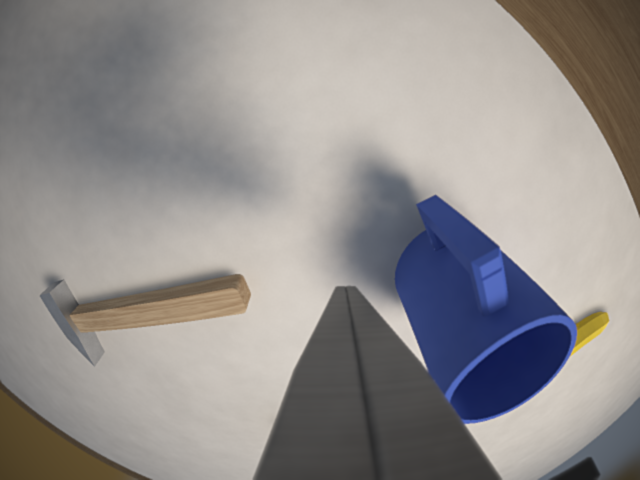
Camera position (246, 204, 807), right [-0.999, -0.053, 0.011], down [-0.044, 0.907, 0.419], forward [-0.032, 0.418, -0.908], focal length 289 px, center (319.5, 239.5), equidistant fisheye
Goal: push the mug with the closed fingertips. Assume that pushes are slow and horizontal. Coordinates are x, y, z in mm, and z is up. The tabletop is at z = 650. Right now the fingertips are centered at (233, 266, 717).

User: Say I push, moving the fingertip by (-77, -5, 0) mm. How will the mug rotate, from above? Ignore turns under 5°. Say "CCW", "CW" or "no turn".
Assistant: CW

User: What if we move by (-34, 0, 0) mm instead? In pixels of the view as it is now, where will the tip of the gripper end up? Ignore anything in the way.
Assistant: (427, 292)

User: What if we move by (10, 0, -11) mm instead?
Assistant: (318, 274)

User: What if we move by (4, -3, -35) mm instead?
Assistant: (330, 243)

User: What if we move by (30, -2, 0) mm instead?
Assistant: (265, 283)
